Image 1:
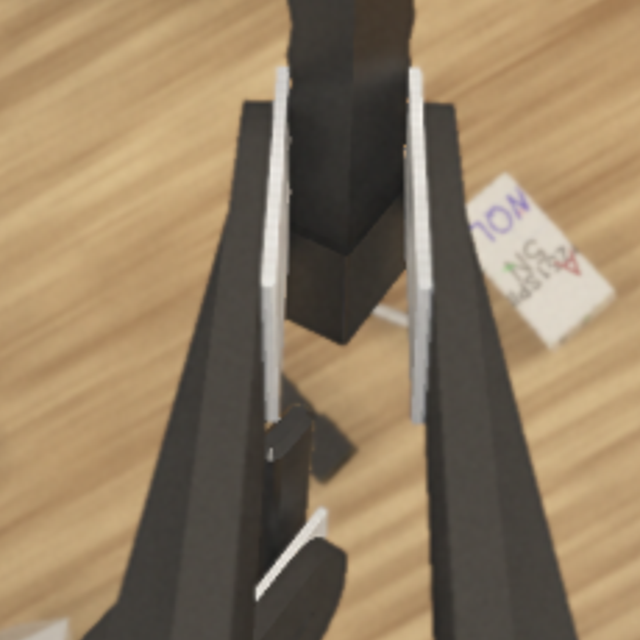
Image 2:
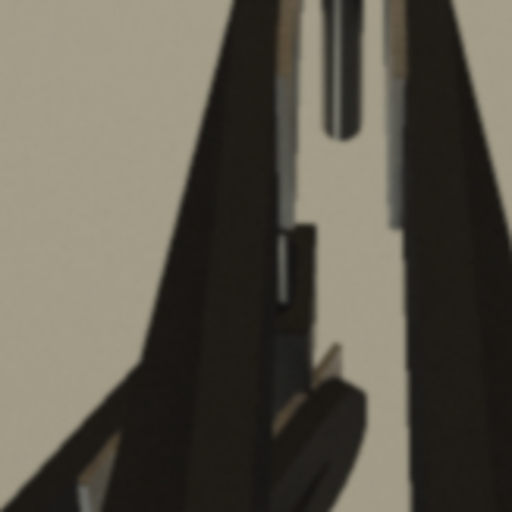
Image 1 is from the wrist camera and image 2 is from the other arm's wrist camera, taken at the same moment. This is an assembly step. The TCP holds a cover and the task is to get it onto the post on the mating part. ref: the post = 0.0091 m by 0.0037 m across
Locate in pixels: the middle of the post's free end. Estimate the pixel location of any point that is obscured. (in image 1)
x=285, y=425

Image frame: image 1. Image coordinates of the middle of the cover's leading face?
x=344, y=288

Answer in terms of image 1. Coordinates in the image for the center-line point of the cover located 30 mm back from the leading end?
x=351, y=56

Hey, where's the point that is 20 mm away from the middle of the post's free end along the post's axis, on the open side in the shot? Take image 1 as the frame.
x=293, y=292

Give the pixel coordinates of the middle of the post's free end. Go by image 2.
x=342, y=107

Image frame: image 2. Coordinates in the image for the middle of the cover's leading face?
x=274, y=273

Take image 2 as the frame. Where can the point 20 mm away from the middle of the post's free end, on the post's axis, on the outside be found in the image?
x=341, y=236

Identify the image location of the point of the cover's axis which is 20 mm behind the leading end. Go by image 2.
x=276, y=395

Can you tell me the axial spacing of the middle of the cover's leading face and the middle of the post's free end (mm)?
25.0 mm

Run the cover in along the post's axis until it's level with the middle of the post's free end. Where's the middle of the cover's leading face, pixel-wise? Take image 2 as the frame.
x=268, y=115

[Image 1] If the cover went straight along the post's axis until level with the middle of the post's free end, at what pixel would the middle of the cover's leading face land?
x=330, y=460

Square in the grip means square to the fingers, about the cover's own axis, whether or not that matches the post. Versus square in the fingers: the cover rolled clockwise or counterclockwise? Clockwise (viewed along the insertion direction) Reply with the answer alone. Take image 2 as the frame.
clockwise

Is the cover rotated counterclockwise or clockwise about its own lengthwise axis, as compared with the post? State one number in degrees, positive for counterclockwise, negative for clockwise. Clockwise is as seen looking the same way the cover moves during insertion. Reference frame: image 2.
1.9

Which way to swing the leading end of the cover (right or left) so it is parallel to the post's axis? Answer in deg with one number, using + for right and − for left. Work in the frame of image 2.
-0.4

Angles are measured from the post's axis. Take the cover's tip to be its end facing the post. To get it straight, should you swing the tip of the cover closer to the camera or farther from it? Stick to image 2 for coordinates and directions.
closer

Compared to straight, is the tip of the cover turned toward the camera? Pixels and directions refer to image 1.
No

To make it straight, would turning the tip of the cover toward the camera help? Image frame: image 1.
Yes
